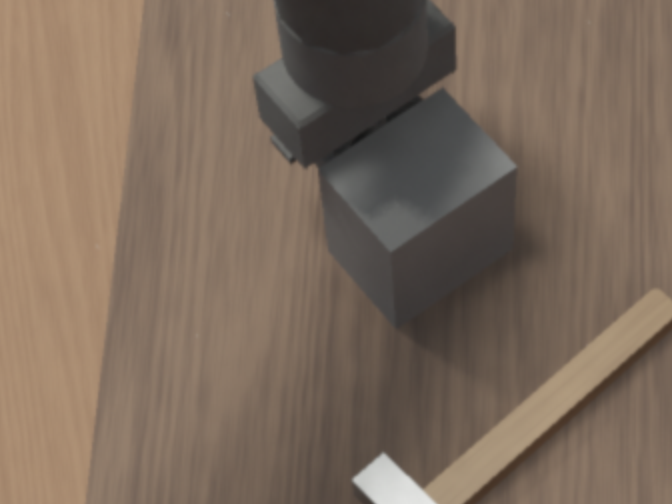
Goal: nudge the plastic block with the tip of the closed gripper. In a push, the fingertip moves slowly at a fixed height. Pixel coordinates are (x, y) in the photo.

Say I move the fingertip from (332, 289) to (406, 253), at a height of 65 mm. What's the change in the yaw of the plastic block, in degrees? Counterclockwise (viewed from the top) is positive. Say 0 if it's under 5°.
13
